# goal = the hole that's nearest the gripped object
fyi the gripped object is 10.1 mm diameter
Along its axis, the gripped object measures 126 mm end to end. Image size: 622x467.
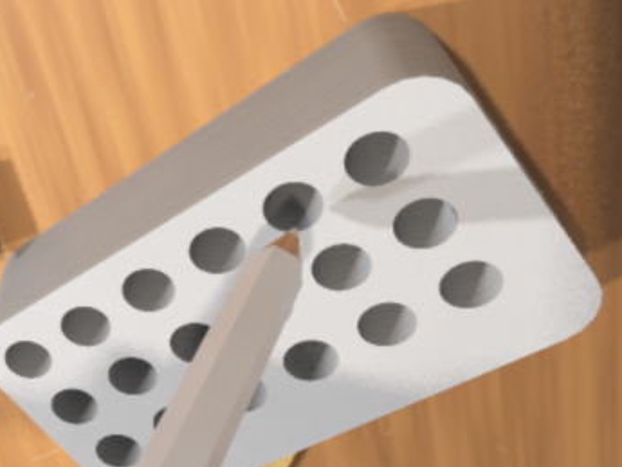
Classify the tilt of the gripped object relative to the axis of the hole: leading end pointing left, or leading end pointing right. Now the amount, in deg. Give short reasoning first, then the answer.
Leading end at [295, 230]
50 mm back along its center line: [207, 407]
If it were straight, that would be at [327, 416]
The difference has a component of 117.2 px left
At about 7.43 px/mm, that's 117.2 / 7.43 = 15.8 mm
Its tail end leans asin(15.8 / 50) = 18° that way, so its leading end points right
=> Right, 18°
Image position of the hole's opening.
[292, 207]
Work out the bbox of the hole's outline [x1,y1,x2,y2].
[262, 181, 323, 232]
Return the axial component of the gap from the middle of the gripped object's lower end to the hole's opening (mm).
6.9 mm
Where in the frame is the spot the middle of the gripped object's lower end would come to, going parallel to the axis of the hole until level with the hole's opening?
[291, 211]
